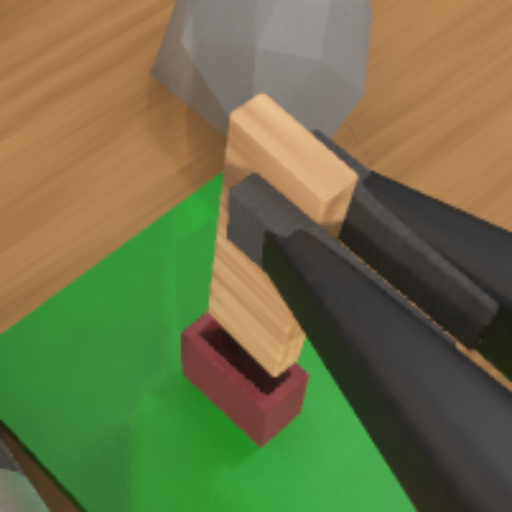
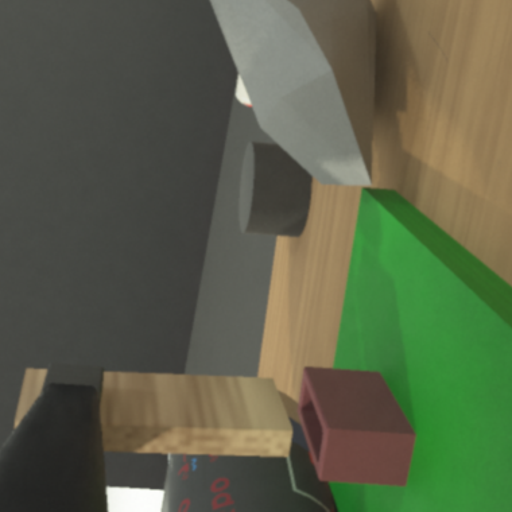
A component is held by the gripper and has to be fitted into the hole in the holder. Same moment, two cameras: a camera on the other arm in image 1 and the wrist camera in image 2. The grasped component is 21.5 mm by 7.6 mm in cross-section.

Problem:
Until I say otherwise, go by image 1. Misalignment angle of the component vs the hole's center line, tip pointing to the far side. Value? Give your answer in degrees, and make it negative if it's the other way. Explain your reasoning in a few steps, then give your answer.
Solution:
Tip at (252, 333)
50 mm back along its center line: (283, 190)
If it were straight, that would be at (268, 179)
The difference has a component of 9.9 px to the near side
At about 4.71 px/mm, that's 9.9 / 4.71 = 2.1 mm
Its tail end leans asin(2.1 / 50) = 2° that way, so its tip points to the far side
So: 2
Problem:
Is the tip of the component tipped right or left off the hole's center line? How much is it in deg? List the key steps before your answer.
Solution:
Tip at (252, 333)
50 mm back along its center line: (283, 190)
If it were straight, that would be at (268, 179)
The difference has a component of 15.7 px right
At about 6.07 px/mm, that's 15.7 / 6.07 = 2.6 mm
Its tail end leans asin(2.6 / 50) = 3° that way, so its tip points left
So: left, 3°
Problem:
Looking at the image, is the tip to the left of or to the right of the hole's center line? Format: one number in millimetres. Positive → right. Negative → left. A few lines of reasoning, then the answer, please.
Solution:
Tip at (252, 333), hole at (244, 352)
Gap along the axis ≈ 7.8 mm
Pushed straight in, it lands at (250, 351)
Its miss has a component of 6.3 px right
Scale that way ≈ 4.5 px/mm
Offset = 6.3 / 4.5 = 1.4 mm
So: 1.4
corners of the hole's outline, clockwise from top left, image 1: (197, 332), (223, 311), (292, 373), (266, 395)
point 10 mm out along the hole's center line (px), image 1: (246, 329)
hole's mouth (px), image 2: (310, 419)
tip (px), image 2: (279, 415)
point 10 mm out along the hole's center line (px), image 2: (269, 416)
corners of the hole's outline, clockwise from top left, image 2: (304, 381), (323, 431), (318, 462), (300, 408)
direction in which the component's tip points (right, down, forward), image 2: [0.99, 0.06, 0.10]
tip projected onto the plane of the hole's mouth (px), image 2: (312, 417)
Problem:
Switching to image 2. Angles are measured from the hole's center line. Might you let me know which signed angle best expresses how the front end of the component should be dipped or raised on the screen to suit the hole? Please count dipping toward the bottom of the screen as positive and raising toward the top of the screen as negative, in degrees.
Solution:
+2°
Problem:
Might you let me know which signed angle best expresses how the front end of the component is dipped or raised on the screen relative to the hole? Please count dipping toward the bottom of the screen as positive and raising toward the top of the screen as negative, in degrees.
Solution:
-2°
